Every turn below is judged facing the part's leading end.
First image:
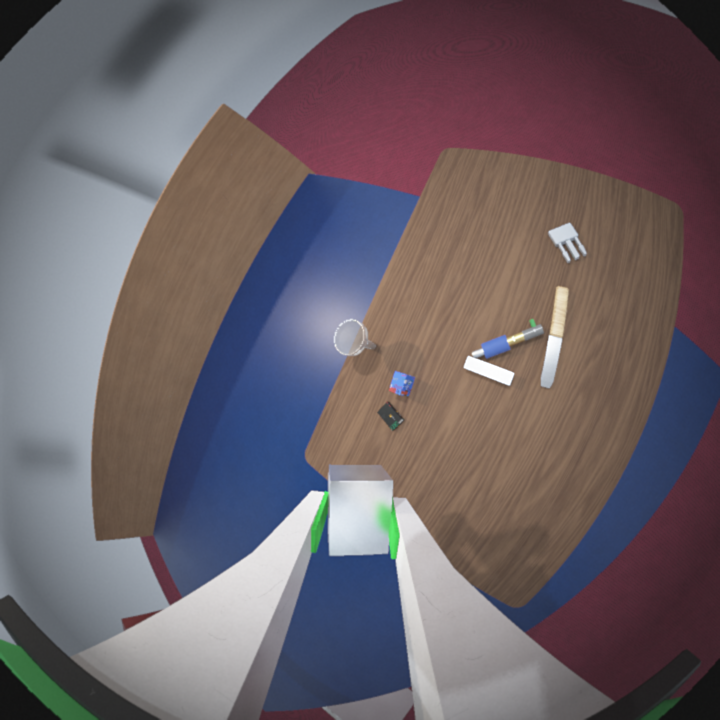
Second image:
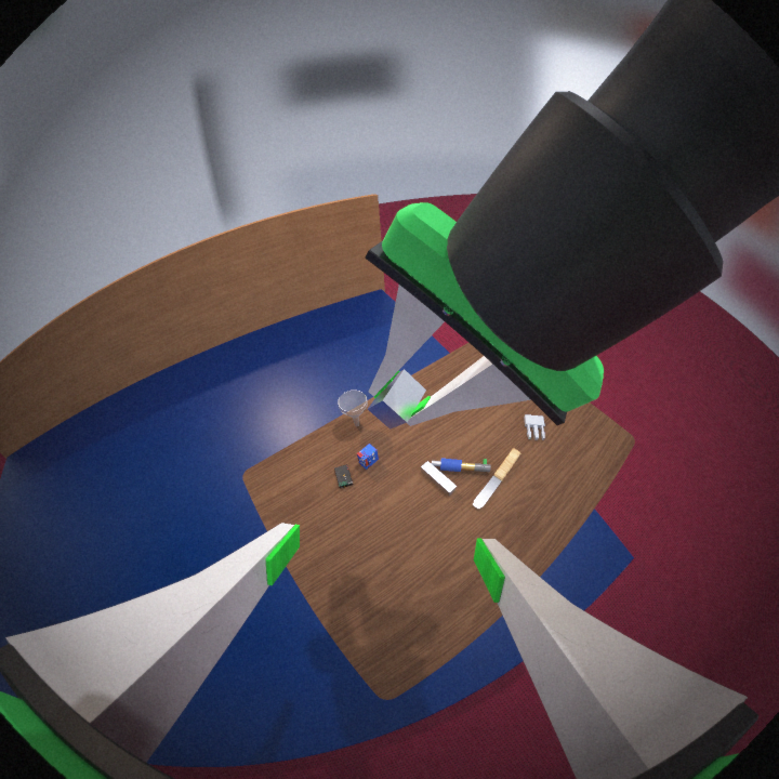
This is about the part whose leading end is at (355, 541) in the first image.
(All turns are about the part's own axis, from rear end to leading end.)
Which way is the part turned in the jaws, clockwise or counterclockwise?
Clockwise
